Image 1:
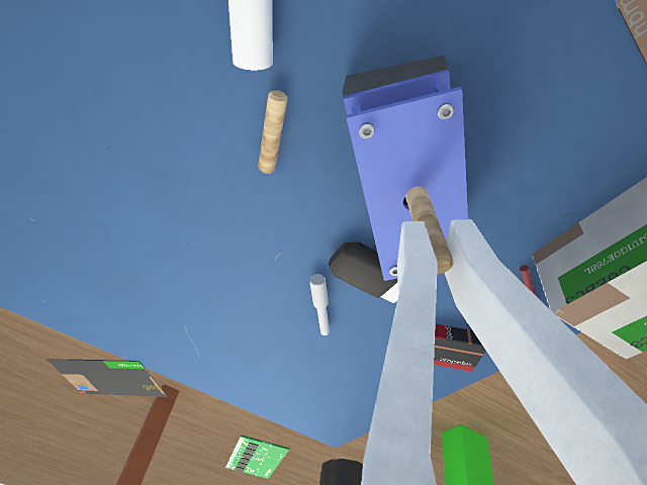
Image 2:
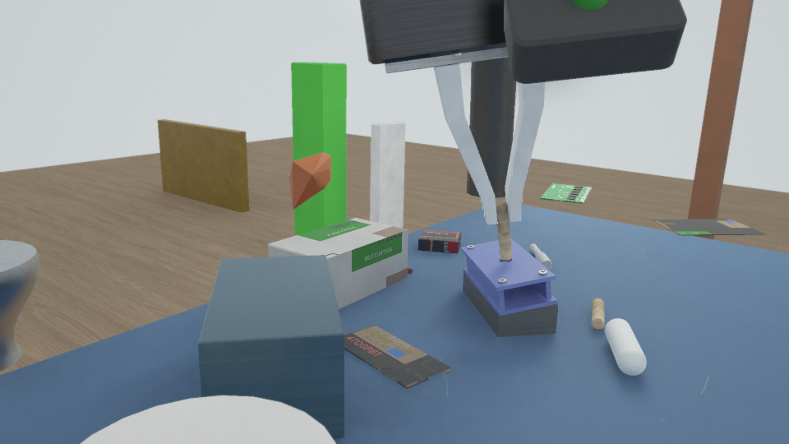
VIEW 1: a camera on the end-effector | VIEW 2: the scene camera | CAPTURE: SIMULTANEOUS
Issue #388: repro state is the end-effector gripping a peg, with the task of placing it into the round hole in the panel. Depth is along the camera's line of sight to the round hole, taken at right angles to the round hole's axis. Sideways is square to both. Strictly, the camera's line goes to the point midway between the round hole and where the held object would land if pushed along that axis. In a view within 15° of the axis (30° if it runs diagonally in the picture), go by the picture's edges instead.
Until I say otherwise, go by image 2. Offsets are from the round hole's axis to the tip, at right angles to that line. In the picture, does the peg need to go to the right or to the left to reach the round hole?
It needs to go to the left.
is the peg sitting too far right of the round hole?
yes
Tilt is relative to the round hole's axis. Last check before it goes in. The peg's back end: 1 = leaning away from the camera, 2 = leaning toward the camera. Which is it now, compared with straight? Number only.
1
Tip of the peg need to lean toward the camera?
No
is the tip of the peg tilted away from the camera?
no
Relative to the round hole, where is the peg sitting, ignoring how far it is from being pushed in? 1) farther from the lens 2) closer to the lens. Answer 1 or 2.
2
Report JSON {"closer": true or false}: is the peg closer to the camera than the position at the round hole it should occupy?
{"closer": true}
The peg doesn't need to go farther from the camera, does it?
Yes, it does.
